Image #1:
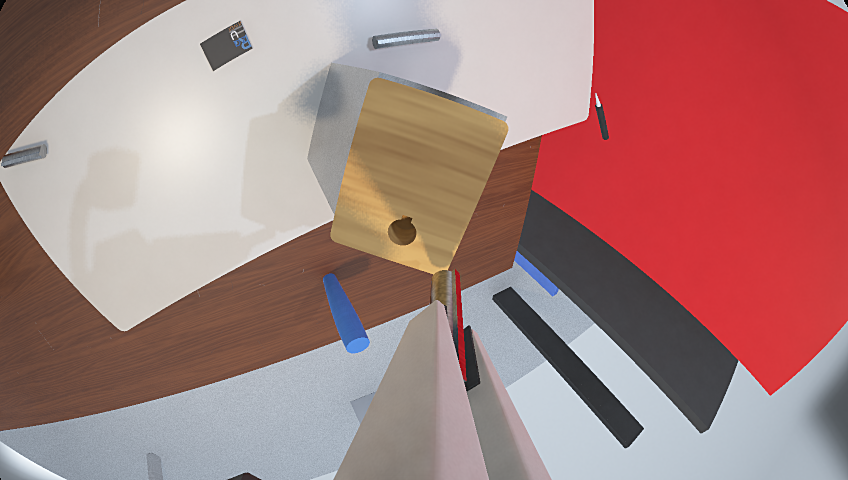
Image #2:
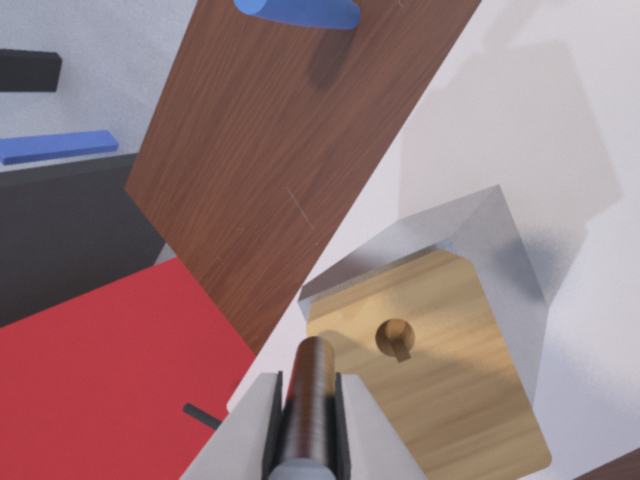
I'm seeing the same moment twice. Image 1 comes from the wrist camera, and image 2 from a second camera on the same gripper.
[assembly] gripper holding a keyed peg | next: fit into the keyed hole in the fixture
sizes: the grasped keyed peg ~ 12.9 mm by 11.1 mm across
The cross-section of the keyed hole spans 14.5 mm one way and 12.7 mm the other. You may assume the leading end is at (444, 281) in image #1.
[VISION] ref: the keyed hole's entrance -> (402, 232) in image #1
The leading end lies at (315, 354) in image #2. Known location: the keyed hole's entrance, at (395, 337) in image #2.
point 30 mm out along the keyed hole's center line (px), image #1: (391, 269)
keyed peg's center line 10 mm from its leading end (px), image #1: (444, 295)
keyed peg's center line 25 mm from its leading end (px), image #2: (311, 396)
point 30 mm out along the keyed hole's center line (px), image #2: (415, 379)
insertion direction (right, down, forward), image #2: [0.02, -0.09, 1.00]
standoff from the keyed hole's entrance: 12.3 mm
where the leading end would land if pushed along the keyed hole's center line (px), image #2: (316, 340)
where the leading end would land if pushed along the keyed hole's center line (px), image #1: (444, 265)
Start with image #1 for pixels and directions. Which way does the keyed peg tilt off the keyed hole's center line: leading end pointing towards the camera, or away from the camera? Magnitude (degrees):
0 deg
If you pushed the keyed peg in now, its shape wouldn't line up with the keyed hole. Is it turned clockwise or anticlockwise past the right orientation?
It's turned clockwise past it.
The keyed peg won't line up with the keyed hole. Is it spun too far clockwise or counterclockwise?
It's spun 26° too far clockwise.
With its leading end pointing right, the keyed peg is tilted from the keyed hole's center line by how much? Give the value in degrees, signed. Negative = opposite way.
0
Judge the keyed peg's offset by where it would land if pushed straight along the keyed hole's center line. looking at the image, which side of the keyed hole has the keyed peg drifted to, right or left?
right
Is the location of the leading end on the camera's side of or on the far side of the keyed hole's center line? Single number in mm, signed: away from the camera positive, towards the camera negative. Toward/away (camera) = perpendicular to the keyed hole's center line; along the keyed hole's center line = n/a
+14.1
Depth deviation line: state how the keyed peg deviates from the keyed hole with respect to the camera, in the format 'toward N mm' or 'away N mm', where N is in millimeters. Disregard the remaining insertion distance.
away 14.1 mm
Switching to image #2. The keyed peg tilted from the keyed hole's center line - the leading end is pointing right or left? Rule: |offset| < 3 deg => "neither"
neither
